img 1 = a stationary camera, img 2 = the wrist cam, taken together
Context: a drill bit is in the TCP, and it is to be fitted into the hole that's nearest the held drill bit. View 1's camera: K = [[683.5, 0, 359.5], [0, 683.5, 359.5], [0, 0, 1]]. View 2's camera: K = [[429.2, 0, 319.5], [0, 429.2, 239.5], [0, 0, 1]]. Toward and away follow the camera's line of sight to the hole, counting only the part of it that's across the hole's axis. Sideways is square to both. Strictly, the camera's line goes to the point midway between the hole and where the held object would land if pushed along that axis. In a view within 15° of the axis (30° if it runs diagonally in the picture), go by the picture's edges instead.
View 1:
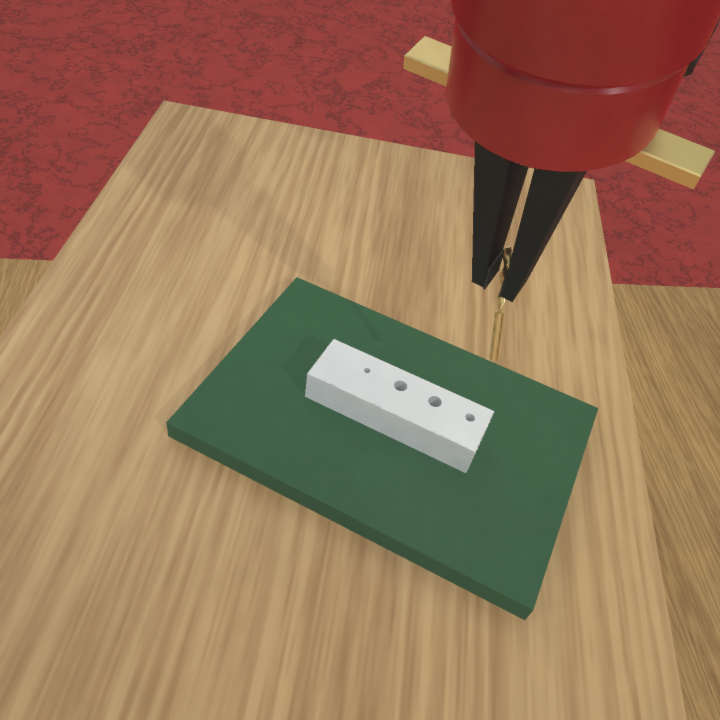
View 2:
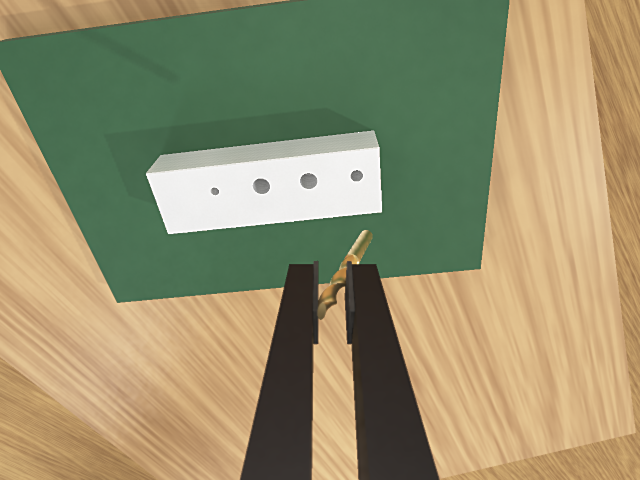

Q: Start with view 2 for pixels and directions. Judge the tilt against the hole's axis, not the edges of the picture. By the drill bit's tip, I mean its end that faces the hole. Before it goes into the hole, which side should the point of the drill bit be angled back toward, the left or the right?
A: It should be angled back toward the left.
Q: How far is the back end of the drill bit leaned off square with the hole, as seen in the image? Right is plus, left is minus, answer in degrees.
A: -12°
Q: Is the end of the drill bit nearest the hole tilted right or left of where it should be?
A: right
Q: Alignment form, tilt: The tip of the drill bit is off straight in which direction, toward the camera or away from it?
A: The tip is off straight by 18° away from the camera.
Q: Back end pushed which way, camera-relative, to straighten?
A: Away from the camera.
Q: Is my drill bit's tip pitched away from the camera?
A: Yes.
